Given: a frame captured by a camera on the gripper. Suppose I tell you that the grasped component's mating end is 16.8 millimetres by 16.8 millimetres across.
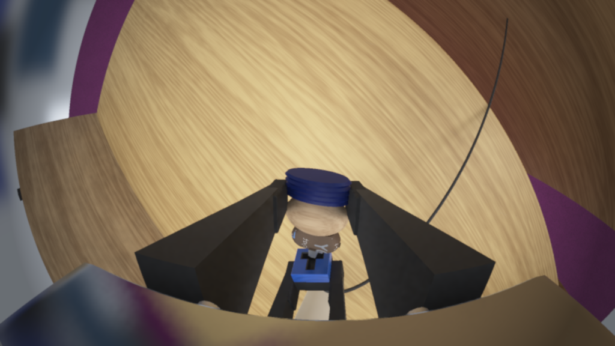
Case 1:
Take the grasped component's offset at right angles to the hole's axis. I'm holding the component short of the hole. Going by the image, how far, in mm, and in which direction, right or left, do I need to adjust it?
4 mm, left
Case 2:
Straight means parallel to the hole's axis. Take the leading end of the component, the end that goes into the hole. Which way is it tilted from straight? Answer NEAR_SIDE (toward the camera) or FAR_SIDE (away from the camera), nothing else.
FAR_SIDE
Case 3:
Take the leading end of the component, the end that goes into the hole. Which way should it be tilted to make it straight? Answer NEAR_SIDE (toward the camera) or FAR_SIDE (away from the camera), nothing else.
NEAR_SIDE
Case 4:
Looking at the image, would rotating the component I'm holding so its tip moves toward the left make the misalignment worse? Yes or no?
Yes
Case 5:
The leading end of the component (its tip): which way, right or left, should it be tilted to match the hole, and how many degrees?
Right, 10°
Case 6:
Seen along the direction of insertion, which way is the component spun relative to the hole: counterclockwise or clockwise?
It's spun clockwise.
